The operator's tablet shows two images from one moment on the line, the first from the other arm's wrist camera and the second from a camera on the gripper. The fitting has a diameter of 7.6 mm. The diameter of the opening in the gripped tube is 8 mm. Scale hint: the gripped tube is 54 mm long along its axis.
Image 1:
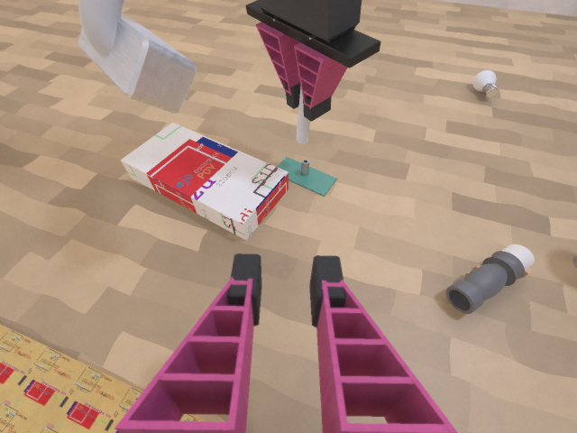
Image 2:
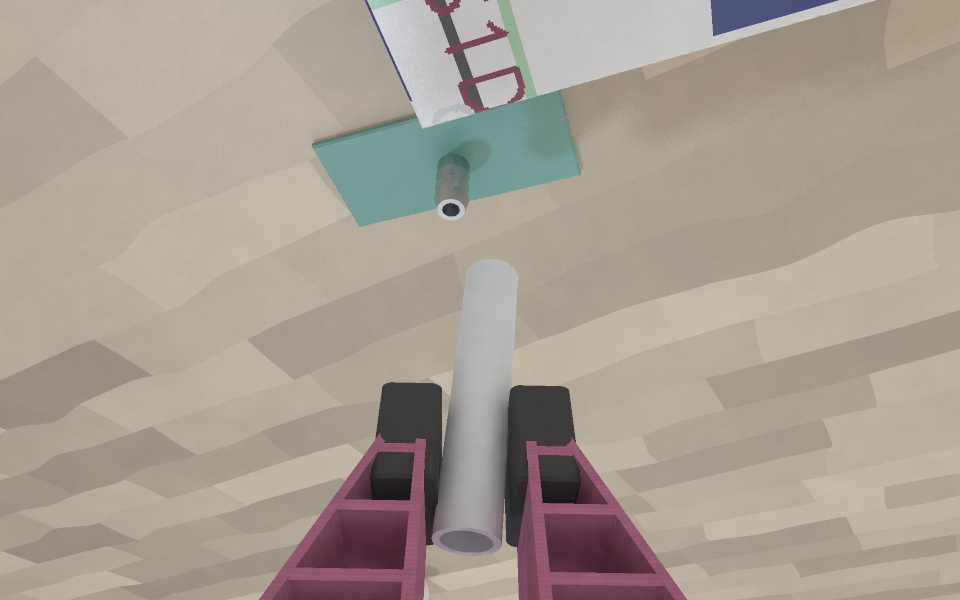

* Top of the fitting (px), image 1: (305, 161)
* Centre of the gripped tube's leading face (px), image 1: (301, 140)
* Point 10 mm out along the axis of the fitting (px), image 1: (306, 152)
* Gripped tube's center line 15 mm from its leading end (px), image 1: (303, 125)
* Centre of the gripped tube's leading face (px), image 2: (492, 276)
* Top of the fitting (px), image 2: (451, 209)
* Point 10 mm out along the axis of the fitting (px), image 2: (449, 242)
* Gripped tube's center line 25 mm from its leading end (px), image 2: (482, 379)
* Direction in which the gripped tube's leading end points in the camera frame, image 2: [0.09, -0.75, 0.66]
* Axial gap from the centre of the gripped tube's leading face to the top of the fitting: 16.8 mm
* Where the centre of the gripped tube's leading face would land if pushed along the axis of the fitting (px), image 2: (491, 219)
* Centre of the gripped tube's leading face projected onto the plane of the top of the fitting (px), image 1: (301, 155)
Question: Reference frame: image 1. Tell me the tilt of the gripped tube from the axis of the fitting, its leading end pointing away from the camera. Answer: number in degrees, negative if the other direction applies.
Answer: 3
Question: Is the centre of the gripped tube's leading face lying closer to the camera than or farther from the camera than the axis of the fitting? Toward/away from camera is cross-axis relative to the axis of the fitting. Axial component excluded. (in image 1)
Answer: Farther
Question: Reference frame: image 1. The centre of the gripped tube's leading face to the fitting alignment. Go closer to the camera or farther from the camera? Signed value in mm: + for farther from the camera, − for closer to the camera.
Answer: -8.1
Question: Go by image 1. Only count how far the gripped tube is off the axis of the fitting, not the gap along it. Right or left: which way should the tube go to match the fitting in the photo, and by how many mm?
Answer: Right, 4.1 mm
